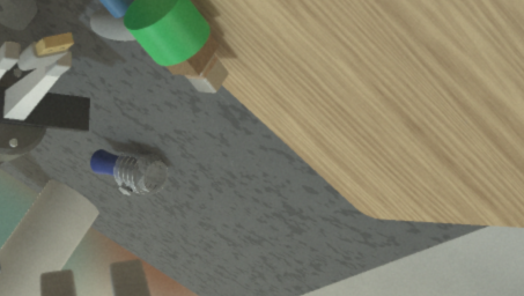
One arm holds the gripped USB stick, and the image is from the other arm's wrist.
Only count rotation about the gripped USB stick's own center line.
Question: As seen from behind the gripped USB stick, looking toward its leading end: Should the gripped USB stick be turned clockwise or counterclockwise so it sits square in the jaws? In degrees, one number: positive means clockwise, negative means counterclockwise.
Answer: -19
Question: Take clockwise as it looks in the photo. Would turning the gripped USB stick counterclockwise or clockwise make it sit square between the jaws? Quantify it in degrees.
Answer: Clockwise, 19°
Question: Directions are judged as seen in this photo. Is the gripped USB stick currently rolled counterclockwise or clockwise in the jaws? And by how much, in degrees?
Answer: Counterclockwise, 19°
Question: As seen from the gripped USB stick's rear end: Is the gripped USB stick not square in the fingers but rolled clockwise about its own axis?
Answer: Yes
